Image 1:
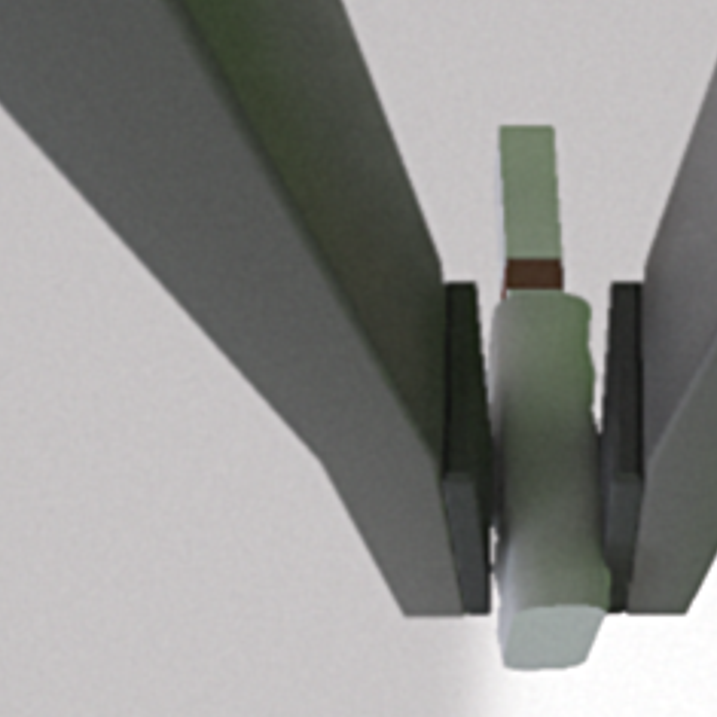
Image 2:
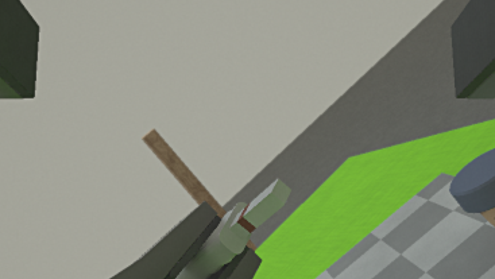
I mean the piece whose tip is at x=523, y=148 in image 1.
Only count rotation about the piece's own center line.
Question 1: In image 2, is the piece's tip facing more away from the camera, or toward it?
Toward
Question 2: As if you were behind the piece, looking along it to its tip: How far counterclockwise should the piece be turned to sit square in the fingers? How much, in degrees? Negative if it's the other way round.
6
